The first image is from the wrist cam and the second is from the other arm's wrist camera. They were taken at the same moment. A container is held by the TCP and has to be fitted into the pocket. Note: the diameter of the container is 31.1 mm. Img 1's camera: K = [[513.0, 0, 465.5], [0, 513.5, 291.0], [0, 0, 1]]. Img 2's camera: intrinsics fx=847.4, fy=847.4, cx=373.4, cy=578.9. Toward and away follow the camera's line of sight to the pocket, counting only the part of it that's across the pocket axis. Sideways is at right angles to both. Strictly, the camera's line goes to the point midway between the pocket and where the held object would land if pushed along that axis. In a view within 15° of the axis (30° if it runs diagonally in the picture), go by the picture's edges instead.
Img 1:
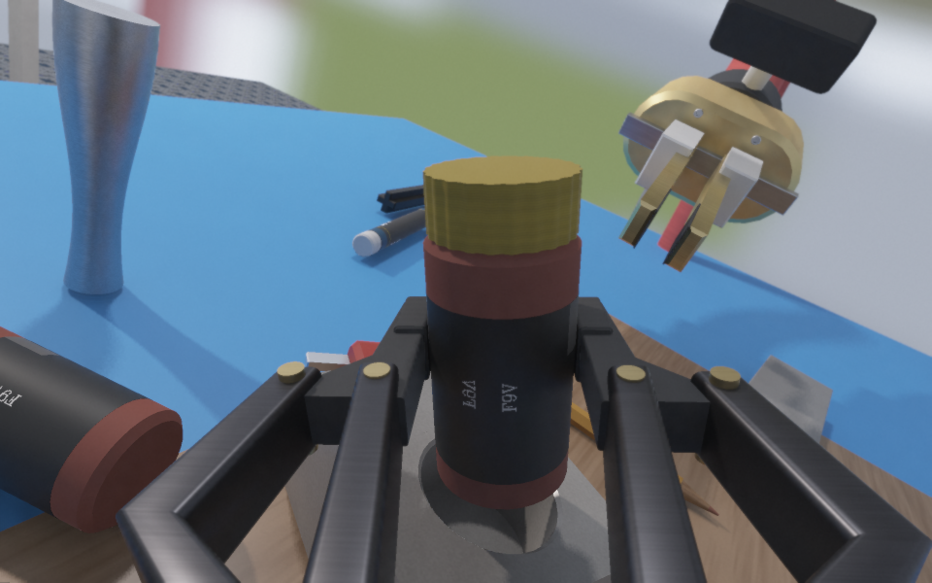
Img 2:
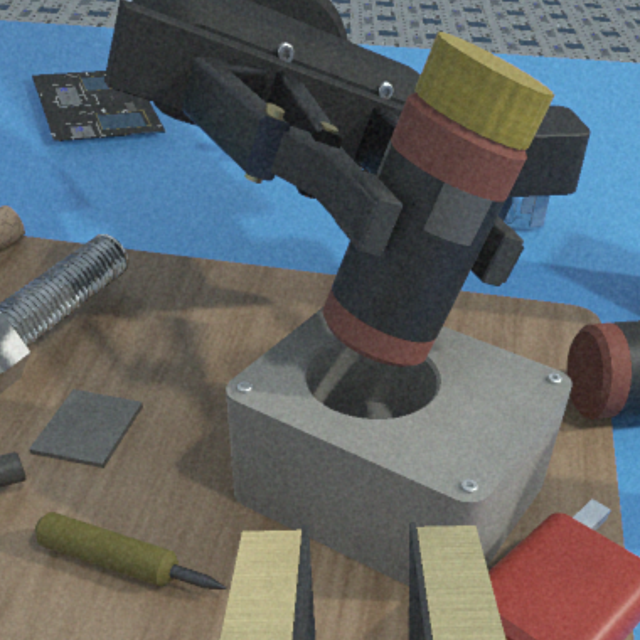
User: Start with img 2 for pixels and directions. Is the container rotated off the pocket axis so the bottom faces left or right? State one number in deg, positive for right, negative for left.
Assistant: -19
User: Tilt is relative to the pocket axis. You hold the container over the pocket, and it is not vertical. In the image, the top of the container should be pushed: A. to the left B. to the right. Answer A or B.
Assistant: A
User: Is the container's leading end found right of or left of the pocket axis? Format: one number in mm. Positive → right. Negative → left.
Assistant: 0
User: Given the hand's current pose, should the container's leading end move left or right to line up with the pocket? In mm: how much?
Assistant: 0 mm
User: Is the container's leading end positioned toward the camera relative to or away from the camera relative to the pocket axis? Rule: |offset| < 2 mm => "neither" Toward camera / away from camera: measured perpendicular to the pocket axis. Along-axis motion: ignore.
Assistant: away
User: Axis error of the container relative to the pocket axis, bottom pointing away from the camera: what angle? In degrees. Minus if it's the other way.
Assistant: -9
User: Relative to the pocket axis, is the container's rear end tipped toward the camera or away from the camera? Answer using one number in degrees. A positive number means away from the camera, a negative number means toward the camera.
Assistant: 9
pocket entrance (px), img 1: [491, 484]
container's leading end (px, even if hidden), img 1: [501, 465]
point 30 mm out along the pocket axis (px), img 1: [537, 393]
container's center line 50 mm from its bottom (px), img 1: [501, 271]
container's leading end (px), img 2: [372, 338]
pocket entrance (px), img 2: [371, 375]
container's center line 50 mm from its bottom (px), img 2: [455, 155]
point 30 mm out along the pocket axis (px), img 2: [379, 276]
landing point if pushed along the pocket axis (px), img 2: [370, 368]
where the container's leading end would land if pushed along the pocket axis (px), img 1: [487, 493]
